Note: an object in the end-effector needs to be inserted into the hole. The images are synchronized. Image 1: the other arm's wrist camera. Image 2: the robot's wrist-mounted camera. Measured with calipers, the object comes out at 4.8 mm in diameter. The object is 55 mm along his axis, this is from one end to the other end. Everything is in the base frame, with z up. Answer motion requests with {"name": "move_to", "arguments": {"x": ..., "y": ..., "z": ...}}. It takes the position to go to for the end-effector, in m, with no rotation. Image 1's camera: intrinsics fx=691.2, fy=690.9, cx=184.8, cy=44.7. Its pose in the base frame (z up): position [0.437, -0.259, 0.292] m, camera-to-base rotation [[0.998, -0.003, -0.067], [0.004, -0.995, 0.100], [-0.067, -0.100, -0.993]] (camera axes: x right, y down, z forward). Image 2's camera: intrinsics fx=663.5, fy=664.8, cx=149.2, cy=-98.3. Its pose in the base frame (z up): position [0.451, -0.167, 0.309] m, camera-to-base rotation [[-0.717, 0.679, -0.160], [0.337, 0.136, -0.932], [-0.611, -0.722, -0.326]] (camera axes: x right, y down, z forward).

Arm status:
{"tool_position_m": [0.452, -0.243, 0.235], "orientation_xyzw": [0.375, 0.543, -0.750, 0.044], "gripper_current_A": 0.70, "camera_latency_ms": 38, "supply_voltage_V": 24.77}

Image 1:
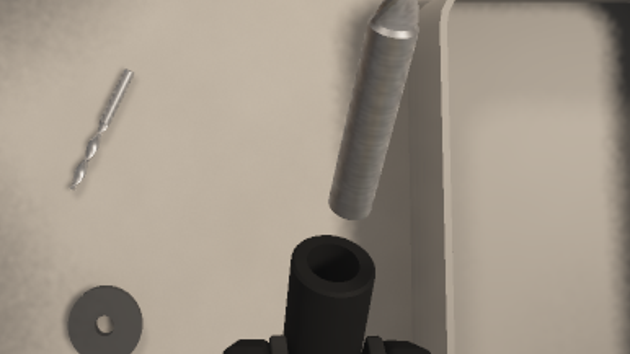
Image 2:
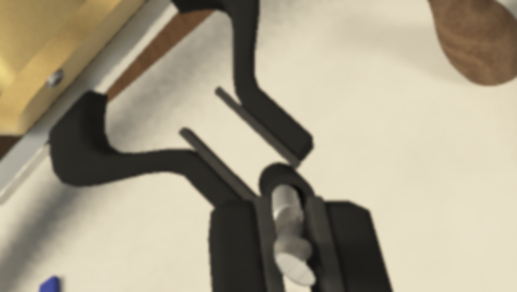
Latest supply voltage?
24.77 V
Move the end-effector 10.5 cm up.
{"name": "move_to", "arguments": {"x": 0.452, "y": -0.243, "z": 0.340}}
